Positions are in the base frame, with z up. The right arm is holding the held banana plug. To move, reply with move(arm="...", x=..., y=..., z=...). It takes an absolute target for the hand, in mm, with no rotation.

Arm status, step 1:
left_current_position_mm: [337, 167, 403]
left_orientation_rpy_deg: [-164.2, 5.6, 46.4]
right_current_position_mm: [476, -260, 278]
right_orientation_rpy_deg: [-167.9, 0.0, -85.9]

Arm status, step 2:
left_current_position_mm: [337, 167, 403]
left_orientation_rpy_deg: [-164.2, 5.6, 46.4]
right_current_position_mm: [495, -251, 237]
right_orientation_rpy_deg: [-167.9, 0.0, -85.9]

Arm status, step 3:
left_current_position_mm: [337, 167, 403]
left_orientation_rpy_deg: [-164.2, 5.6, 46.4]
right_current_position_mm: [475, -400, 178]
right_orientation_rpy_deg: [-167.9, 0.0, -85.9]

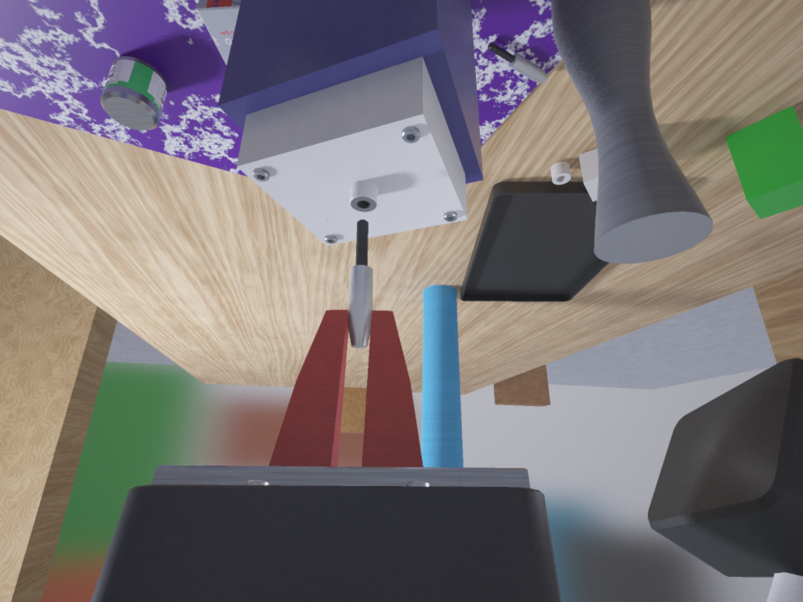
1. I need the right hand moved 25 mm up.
move(arm="right", x=475, y=-400, z=203)
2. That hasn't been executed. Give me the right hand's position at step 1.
[476, -260, 278]
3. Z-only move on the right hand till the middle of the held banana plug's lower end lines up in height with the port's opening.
move(arm="right", x=475, y=-400, z=171)
